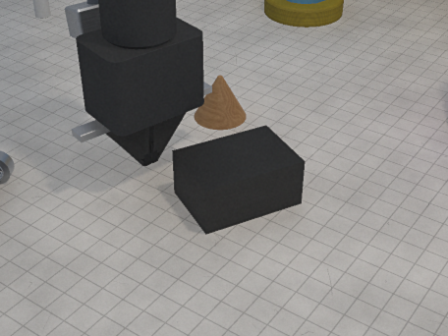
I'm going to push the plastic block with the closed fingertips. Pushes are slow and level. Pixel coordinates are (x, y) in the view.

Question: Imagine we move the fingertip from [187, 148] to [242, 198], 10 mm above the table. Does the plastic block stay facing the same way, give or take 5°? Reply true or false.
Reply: false
